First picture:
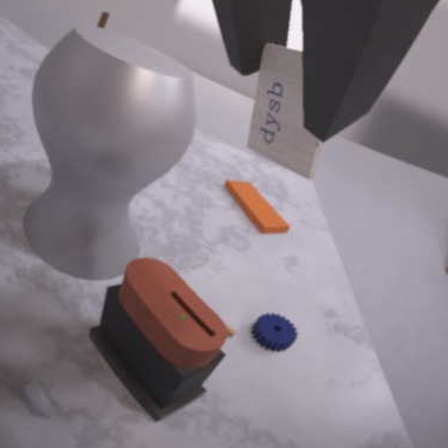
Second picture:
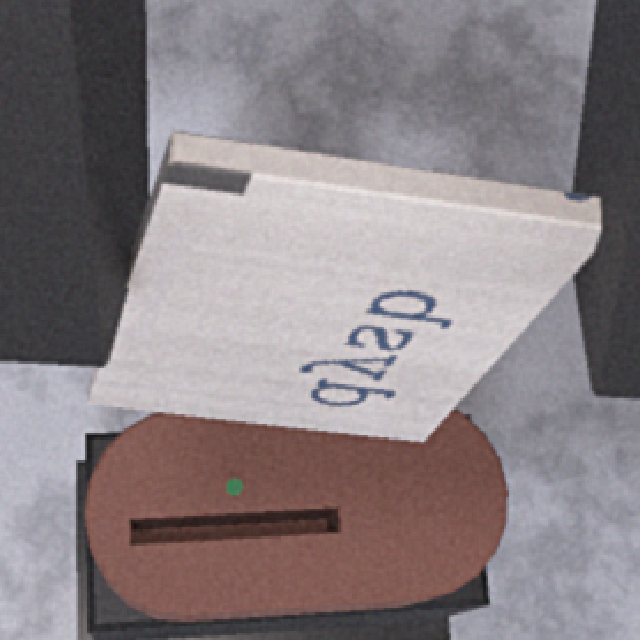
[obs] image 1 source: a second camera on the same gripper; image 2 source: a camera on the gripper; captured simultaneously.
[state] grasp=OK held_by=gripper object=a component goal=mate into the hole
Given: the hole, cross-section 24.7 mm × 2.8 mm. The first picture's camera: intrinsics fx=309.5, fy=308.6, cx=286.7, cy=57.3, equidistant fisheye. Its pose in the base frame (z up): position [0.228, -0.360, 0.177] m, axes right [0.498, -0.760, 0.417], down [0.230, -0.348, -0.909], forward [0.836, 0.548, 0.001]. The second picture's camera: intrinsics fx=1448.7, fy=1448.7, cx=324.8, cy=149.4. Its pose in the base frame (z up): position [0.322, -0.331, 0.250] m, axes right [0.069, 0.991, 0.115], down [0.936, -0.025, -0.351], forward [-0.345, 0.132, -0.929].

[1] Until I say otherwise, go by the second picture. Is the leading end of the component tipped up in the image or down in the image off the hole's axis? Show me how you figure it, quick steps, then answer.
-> Leading end at x=259, y=410
30 mm back along its center line: x=387, y=199
If it were straight, that would be at x=302, y=301
The difference has a component of 110.3 px up in the image
At about 18.46 px/mm, that's 110.3 / 18.46 = 6.0 mm
Its upper end leans asin(6.0 / 30) = 12° that way, so its leading end points down in the image
Answer: down
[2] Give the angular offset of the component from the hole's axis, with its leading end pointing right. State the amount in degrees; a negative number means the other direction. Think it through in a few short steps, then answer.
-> Leading end at x=259, y=410
30 mm back along its center line: x=387, y=199
If it were straight, that would be at x=302, y=301
The difference has a component of 88.2 px right
At about 19.08 px/mm, that's 88.2 / 19.08 = 4.6 mm
Its upper end leans asin(4.6 / 30) = 9° that way, so its leading end points left
Answer: -9
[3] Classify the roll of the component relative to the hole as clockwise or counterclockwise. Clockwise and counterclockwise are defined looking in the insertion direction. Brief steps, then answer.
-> Across its leading end, its midline runs from x=87, y=390 to x=421, y=428
Matched to the hole, that would run from x=87, y=410 to x=420, y=410
So it's rolled about 7° clockwise
Answer: clockwise
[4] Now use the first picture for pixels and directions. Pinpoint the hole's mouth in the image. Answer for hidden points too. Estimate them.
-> x=191, y=313
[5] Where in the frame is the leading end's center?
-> x=277, y=162
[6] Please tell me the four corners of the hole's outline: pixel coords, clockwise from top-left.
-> x=168, y=292, x=174, y=290, x=216, y=333, x=210, y=336
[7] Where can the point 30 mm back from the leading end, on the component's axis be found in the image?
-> x=297, y=57
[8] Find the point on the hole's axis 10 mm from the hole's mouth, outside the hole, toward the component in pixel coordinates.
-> x=198, y=299
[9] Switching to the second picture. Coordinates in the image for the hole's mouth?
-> x=236, y=525
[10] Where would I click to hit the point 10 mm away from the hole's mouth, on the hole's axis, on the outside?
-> x=241, y=515
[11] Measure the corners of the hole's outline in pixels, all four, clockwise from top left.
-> x=130, y=519, x=338, y=507, x=340, y=531, x=131, y=543
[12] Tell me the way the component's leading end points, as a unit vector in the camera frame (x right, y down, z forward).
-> [-0.26, 0.52, 0.81]
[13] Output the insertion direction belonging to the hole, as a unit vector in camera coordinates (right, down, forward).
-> [-0.12, 0.35, 0.93]
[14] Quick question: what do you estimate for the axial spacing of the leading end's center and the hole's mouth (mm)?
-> 75.1 mm
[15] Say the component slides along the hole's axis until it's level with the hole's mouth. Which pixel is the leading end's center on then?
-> x=212, y=527
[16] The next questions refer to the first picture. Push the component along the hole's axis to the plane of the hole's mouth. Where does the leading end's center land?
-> x=196, y=318
